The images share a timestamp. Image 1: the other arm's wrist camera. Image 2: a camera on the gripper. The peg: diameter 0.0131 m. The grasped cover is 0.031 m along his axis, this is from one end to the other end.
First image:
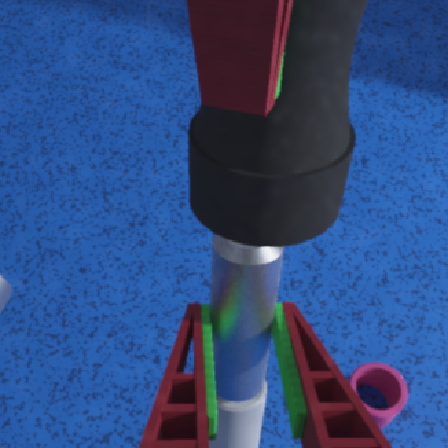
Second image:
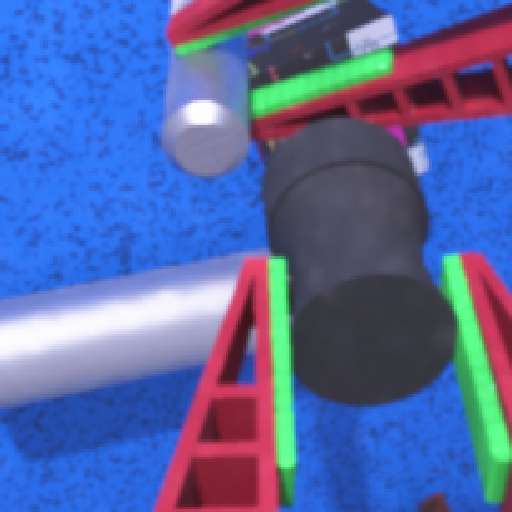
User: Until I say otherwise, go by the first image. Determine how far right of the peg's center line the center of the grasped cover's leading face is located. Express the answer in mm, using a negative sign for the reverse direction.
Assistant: 1.7
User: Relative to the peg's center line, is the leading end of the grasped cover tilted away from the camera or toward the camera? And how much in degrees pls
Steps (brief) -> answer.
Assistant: If it were straight, the grasped cover would be seen about 56° from end-on
It's seen about 54° from end-on
Its tail end leans 56 - 54 = 2° toward the camera, so its leading end points away from the camera
Answer: 2° away
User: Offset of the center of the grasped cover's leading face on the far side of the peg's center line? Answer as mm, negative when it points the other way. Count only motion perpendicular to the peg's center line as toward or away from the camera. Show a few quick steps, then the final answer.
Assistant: The first image: leading end at [263, 199], peg at [248, 232]
The second image: leading end at [338, 184], peg at [205, 149]
Let g be the gap along the axis, d the offset away from the first image's camera, and s the offset to the right in the first image
s ≈ 1.7 mm
In the first image it looks 4.5 mm out along the axis: 0.8 g + 0.6 d - 0.01 s = 4.5
In the second image it looks 17.2 mm across the axis (right is positive): -0.94 d - 0.34 s = 17.2
Solving: g = 19.8 mm, d = -18.9 mm
Answer: -18.9
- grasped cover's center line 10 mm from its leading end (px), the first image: [271, 131]
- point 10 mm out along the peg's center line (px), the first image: [253, 184]
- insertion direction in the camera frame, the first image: [0.01, 0.71, 0.70]
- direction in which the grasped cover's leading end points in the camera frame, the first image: [0.02, 0.68, 0.73]
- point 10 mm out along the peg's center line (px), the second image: [203, 187]
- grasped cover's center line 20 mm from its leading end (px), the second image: [359, 280]
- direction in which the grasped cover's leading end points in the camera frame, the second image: [-0.07, -0.59, 0.80]
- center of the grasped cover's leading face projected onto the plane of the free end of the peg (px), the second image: [328, 108]
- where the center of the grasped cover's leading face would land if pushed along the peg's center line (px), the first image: [252, 307]
